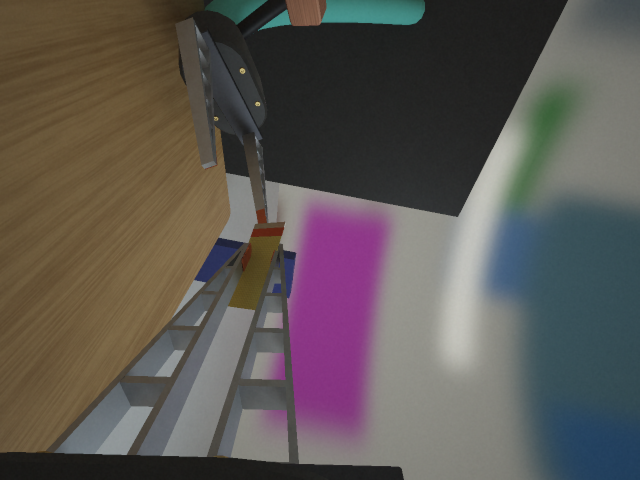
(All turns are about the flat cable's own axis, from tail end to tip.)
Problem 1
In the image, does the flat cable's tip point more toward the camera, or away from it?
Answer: Away

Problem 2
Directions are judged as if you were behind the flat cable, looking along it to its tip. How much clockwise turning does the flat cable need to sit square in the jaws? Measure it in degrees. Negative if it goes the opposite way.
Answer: +29
